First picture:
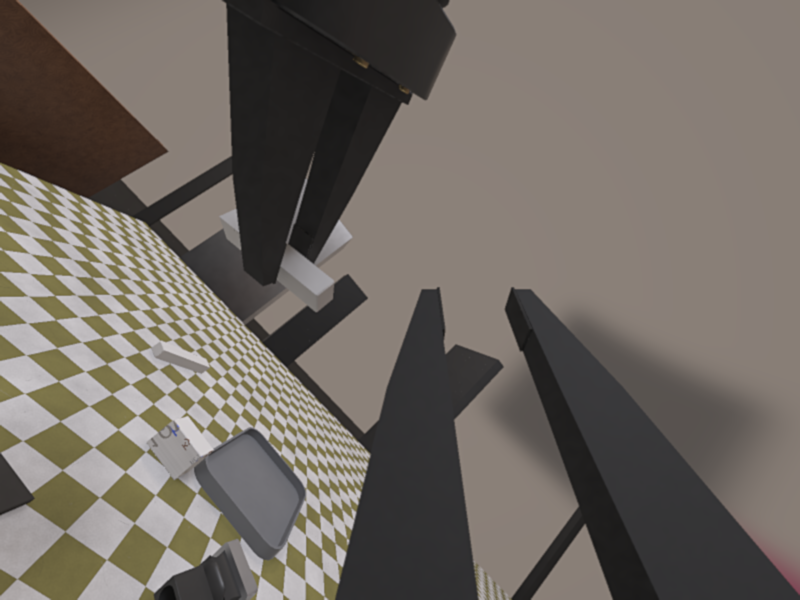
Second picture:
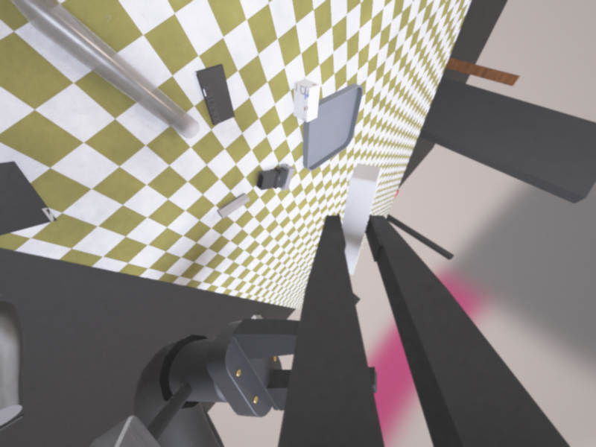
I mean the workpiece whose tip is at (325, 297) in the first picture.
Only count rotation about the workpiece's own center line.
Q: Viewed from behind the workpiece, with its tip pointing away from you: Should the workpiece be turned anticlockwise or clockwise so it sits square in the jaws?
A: Anticlockwise
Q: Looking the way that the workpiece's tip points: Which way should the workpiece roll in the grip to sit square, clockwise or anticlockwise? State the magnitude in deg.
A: Anticlockwise, 23°
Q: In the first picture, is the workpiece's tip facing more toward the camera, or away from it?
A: Toward
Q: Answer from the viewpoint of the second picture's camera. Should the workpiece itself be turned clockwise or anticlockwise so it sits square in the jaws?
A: Anticlockwise
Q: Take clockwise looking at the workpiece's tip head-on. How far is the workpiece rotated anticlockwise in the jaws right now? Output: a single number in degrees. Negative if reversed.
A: +23
